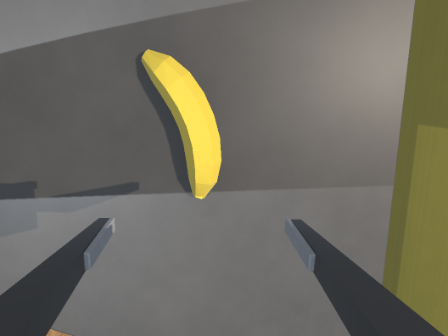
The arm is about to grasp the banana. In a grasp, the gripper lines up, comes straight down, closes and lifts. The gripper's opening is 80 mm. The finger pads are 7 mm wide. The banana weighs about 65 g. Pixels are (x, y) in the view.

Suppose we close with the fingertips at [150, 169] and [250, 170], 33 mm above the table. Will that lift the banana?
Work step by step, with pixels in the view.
Way in: clear.
Between the pads: nothing. They close 7 mm short of it.
Answer: No.
